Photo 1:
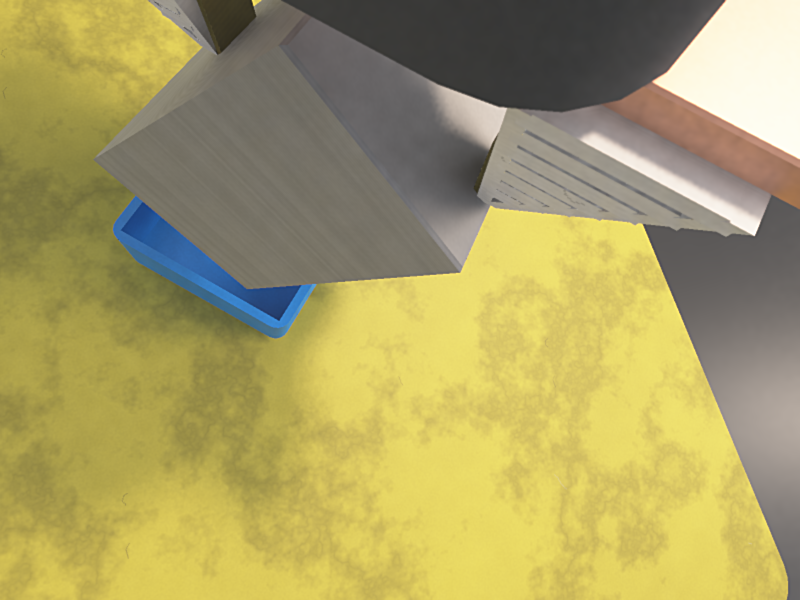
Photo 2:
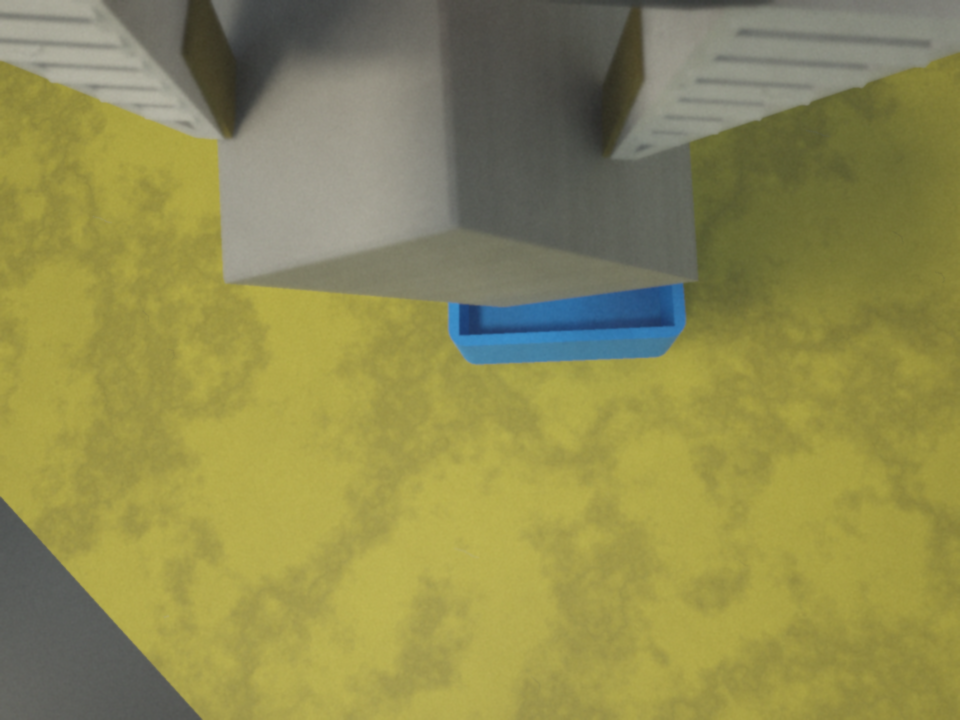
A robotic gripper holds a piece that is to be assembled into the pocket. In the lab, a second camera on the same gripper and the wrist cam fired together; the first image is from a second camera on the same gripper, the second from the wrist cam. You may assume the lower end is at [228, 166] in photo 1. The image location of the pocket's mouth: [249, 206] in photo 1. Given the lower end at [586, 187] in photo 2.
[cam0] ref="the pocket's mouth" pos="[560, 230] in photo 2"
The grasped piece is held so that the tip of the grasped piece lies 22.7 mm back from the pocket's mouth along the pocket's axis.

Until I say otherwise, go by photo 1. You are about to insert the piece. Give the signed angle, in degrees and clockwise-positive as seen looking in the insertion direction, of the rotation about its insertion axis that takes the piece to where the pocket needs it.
-2°
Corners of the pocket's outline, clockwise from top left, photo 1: [222, 99], [363, 186], [279, 321], [120, 230]
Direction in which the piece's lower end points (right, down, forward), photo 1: [-0.73, 0.03, 0.68]
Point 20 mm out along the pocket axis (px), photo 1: [247, 180]
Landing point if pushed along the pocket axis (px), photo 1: [233, 198]
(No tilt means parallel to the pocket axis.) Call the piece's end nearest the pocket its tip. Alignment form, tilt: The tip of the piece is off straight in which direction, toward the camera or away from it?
The tip is off straight by 14° away from the camera.
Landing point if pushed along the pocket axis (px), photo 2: [583, 227]
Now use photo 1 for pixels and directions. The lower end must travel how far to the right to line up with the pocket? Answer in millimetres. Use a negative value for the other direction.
5
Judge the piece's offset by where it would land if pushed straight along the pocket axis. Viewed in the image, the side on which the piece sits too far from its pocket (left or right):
Left
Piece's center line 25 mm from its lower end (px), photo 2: [521, 163]
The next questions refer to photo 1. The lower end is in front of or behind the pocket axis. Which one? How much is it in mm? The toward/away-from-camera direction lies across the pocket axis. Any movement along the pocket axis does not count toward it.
3 mm behind
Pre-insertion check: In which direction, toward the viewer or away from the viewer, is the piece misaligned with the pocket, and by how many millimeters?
Away from the viewer, 3 mm
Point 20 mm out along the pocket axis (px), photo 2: [560, 195]
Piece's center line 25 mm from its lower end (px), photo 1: [281, 145]
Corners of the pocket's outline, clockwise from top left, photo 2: [456, 142], [659, 127], [674, 326], [459, 335]
